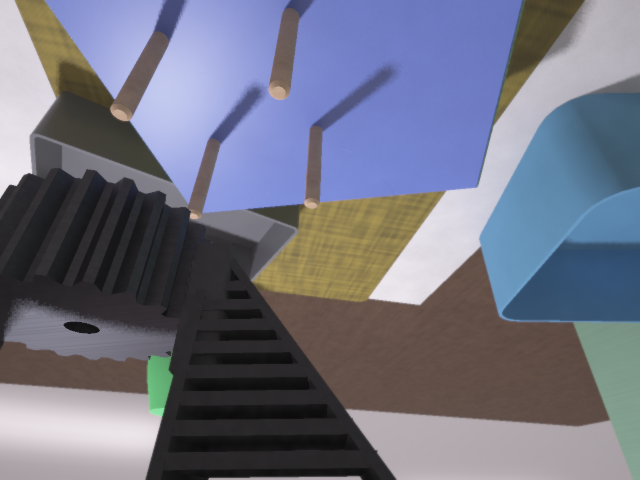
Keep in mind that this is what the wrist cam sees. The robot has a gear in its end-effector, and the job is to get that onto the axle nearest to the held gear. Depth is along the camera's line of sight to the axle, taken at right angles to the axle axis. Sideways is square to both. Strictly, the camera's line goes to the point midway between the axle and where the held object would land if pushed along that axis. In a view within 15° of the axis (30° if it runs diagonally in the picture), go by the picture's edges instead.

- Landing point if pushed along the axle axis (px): (166, 117)
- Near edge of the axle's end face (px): (121, 110)
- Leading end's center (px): (116, 235)
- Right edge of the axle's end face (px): (126, 118)
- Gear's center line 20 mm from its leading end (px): (86, 316)
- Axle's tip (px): (120, 114)
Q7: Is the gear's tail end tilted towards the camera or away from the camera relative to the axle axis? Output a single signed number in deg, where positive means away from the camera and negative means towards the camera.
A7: -1
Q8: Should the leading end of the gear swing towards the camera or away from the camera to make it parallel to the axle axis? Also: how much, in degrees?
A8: Towards, 1 degree
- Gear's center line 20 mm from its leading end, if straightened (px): (82, 316)
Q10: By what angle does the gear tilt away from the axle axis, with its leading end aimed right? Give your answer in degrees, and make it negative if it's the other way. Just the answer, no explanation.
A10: -2
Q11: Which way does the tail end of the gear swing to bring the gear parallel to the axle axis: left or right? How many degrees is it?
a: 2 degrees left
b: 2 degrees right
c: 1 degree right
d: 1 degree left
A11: a
